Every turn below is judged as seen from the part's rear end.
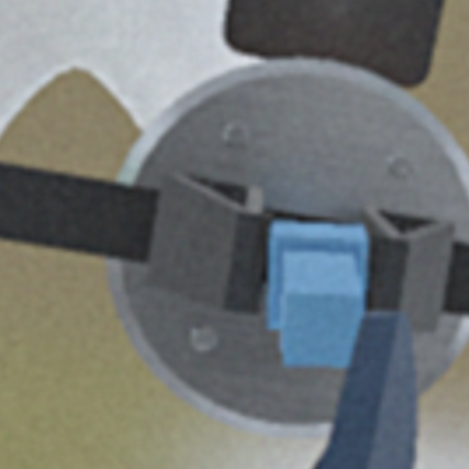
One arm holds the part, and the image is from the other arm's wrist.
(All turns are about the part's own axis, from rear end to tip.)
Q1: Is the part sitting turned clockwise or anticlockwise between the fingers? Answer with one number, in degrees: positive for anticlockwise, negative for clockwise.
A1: -7
